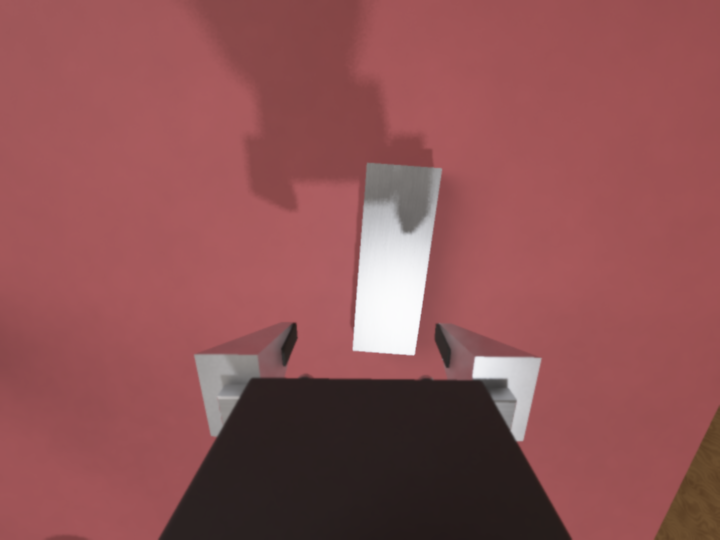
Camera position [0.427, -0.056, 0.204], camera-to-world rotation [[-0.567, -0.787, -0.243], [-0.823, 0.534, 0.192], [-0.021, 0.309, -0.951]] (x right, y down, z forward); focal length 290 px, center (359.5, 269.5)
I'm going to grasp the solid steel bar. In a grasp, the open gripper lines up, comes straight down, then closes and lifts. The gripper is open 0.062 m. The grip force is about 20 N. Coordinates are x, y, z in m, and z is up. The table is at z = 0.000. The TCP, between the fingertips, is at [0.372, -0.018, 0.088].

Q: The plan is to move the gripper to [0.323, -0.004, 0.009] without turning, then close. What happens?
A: It swings in the fingers, since they grip too far from its center of mass.

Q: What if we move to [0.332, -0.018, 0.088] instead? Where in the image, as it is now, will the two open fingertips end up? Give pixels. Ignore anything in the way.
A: [348, 391] and [476, 392]
